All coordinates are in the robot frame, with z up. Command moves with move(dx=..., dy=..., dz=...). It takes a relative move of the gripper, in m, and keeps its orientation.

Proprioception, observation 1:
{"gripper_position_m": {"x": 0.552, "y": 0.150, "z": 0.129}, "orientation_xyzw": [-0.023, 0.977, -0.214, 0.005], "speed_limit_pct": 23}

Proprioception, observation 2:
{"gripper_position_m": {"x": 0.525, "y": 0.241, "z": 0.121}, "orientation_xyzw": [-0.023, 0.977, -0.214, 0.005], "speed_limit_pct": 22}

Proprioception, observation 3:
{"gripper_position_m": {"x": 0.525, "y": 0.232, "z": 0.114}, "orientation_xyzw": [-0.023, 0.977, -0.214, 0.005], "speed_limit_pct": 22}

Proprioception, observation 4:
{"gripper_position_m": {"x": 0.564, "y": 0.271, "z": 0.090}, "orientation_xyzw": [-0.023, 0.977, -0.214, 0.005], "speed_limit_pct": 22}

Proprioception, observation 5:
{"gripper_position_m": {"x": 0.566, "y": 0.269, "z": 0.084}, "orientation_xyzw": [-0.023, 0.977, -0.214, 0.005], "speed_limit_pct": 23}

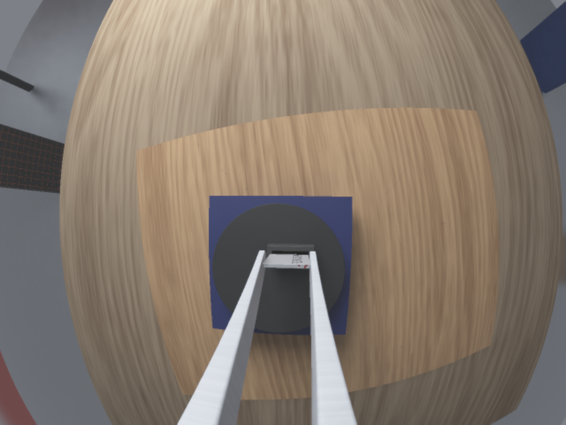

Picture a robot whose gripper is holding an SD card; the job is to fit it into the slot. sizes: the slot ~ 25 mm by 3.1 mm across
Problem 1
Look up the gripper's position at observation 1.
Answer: {"x": 0.552, "y": 0.150, "z": 0.129}
